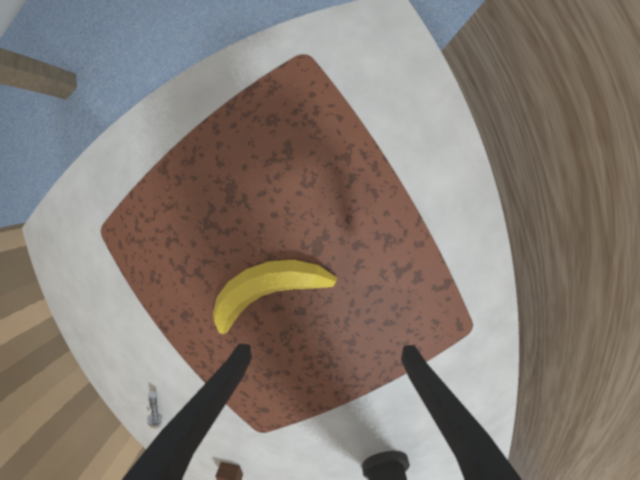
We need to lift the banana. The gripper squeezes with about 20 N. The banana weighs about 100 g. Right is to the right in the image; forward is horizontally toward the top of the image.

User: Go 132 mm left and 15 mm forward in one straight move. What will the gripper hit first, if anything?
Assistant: Nothing
